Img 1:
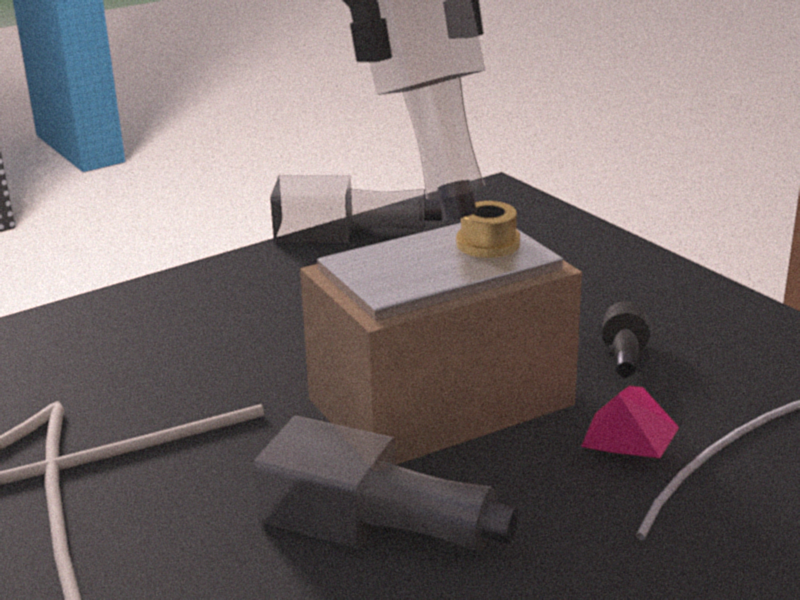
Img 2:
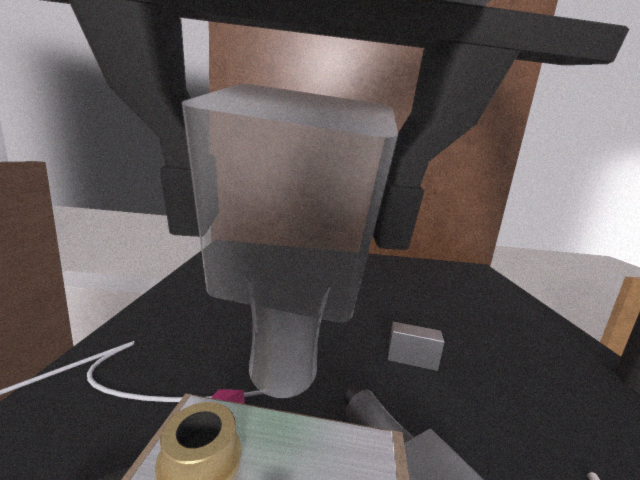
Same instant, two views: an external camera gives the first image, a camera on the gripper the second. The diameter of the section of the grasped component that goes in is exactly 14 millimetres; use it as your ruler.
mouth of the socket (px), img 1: [488, 211]
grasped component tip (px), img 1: [460, 215]
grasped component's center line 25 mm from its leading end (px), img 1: [447, 156]
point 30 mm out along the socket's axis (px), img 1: [489, 146]
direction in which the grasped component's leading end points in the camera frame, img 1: [0.23, 0.95, 0.23]
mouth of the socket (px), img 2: [199, 428]
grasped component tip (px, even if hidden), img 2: [282, 380]
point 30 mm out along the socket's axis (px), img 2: [197, 354]
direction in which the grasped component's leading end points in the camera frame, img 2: [-0.11, 0.82, 0.56]
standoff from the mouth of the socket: 10.2 mm
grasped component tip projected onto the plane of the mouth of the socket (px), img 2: [280, 402]
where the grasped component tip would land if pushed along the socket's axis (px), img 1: [460, 238]
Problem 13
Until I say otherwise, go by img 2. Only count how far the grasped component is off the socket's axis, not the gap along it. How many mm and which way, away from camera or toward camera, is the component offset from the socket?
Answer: 7.8 mm away from the camera.
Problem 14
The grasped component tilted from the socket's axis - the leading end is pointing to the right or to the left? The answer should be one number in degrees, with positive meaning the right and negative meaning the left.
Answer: 2
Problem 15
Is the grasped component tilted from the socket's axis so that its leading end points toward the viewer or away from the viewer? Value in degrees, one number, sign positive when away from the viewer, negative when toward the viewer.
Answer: 18
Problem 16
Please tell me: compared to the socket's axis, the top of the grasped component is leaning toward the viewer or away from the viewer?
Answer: toward
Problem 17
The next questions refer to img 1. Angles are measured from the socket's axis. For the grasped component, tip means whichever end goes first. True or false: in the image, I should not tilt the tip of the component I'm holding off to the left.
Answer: False
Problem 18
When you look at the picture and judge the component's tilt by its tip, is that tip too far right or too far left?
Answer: The tip is too far right.
